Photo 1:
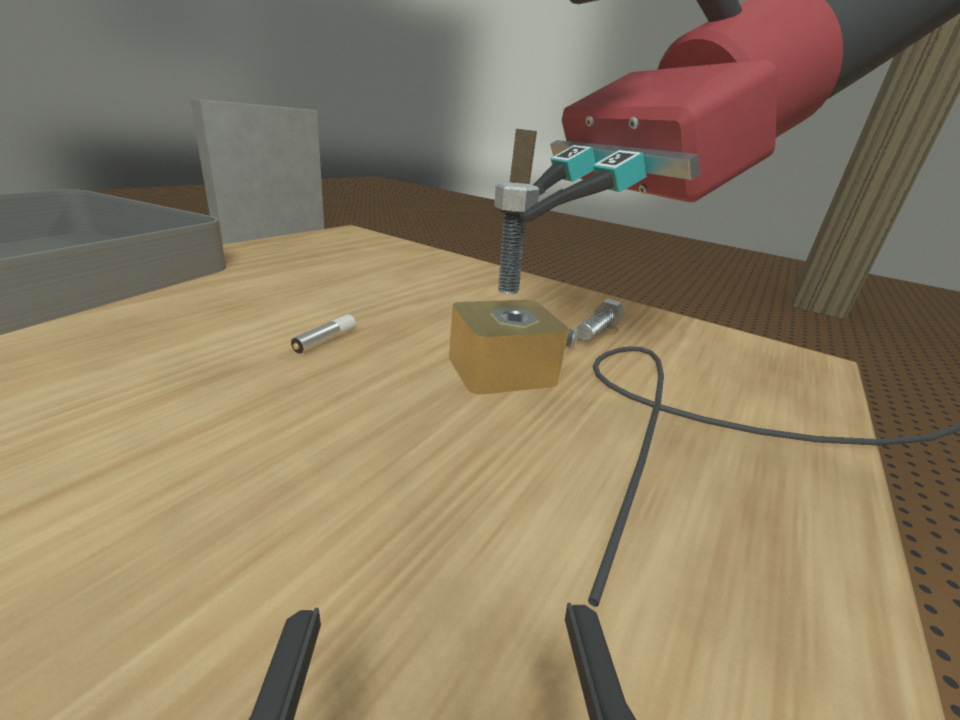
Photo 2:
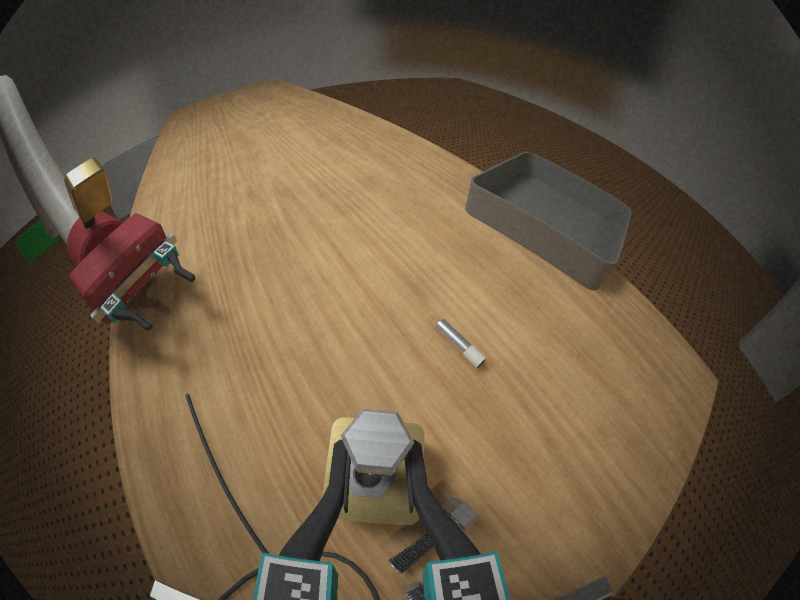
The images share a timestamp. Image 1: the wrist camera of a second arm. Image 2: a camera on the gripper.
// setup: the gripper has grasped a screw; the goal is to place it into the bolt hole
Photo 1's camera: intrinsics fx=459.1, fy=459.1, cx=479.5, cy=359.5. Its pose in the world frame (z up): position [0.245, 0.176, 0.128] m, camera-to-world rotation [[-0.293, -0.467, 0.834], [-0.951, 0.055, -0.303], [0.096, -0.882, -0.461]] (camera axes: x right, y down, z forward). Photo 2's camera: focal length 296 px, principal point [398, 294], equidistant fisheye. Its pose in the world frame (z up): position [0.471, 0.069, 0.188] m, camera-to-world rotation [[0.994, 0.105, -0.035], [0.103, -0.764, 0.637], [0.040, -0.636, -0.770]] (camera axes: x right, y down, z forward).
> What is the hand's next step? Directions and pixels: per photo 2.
Tilt the screw's tail end 2 degrees toward the bottom of the picture, pivoting on its lower end. Move the screw 5 mm to the left and 4 mm toward the bottom of the picture. Then push it straight in.
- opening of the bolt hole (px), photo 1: [515, 316]
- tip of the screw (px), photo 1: [508, 291]
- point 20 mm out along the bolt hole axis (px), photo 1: [519, 281]
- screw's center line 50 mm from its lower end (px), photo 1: [516, 194]
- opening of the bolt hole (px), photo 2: [368, 474]
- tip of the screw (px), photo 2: [377, 465]
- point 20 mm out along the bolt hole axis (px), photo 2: [365, 470]
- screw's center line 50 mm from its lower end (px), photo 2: [377, 441]
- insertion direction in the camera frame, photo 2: [-0.04, 0.64, 0.77]
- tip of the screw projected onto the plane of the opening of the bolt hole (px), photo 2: [378, 468]
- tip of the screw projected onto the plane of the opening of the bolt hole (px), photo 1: [505, 313]
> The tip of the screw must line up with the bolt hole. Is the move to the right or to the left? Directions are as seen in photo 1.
right
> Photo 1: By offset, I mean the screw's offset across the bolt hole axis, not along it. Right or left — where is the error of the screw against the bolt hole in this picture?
Left
